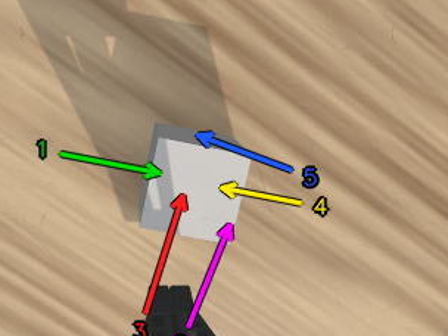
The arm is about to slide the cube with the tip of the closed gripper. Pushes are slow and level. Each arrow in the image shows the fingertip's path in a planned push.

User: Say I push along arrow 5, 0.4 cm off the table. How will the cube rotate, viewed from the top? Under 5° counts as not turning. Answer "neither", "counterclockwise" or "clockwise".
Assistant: counterclockwise
